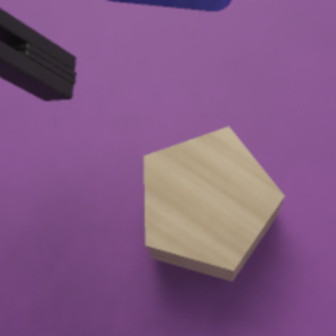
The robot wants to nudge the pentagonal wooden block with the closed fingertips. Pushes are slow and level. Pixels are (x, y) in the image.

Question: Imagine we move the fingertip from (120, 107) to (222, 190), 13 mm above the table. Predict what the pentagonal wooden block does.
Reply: It slides, and turns clockwise by about 25° (seen from above).
